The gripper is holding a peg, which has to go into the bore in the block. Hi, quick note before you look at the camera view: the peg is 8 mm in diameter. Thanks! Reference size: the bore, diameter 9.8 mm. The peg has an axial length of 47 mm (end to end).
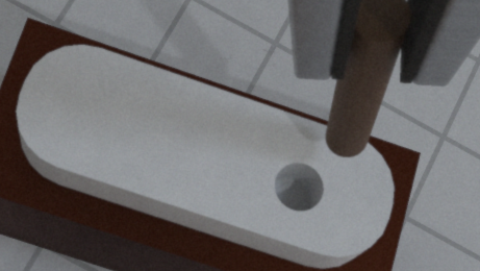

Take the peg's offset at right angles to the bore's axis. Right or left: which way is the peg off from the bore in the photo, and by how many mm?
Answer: Right, 6.8 mm
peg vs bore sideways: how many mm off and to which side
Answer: 6.8 mm, right
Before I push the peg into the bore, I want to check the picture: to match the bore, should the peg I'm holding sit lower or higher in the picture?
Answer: lower
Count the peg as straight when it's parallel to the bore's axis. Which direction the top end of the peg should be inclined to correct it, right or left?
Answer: It should be inclined to the right.
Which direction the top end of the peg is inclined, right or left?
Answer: It is inclined to the left.
